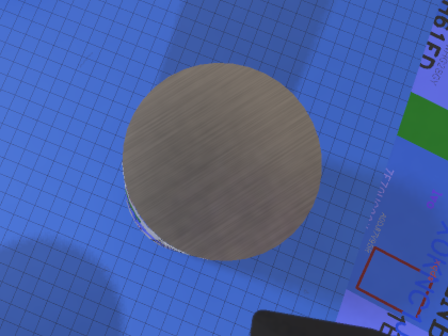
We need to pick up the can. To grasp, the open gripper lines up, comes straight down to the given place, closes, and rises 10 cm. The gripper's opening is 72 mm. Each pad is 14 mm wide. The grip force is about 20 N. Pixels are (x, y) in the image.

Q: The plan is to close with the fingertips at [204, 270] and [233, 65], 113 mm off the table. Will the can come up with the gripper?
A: Yes
